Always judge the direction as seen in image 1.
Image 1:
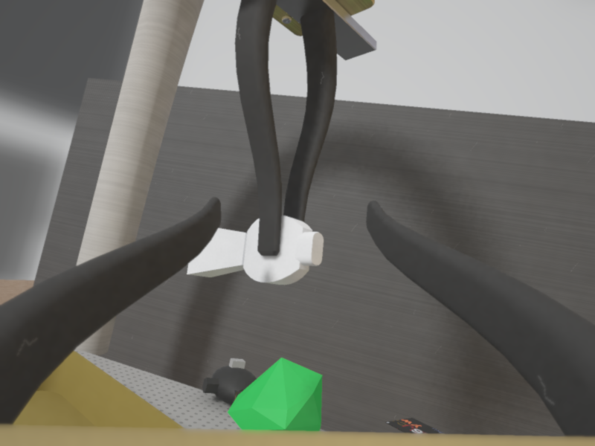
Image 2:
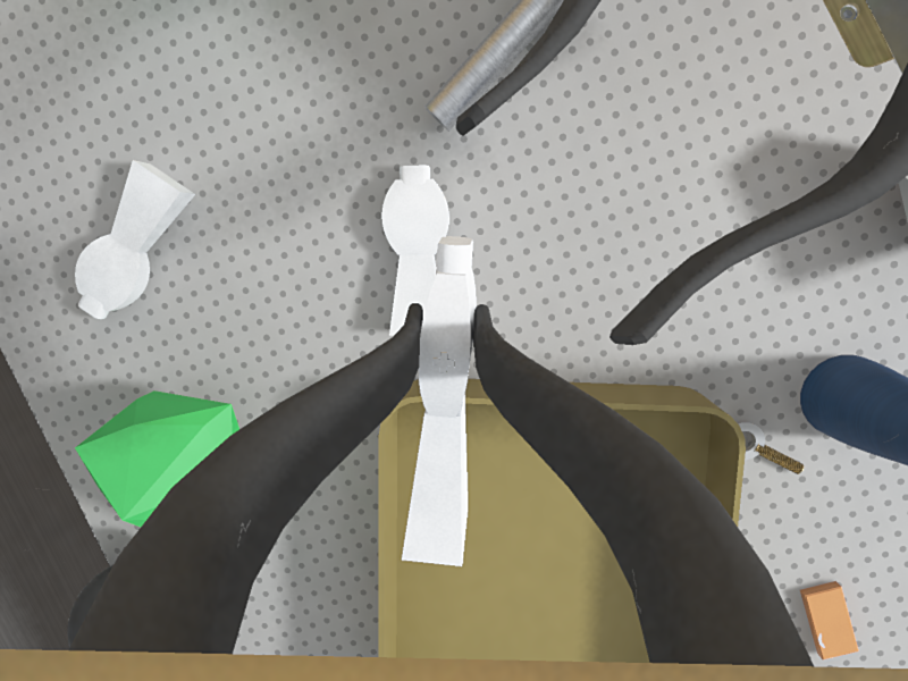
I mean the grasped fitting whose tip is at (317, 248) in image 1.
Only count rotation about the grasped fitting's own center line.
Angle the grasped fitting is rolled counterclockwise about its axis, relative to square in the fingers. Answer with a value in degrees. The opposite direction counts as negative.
-4
